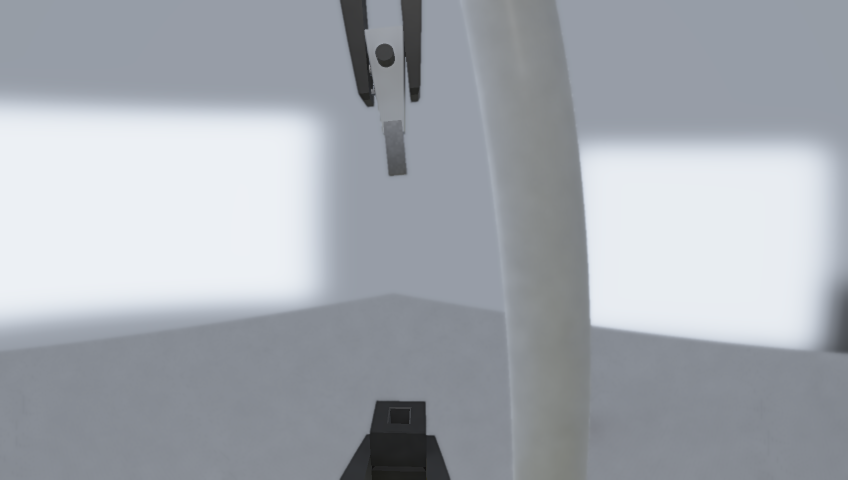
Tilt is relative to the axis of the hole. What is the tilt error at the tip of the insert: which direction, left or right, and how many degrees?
Right, 6°

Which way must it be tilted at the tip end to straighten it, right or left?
left

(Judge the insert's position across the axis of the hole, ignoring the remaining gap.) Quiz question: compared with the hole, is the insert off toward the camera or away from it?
Away from it
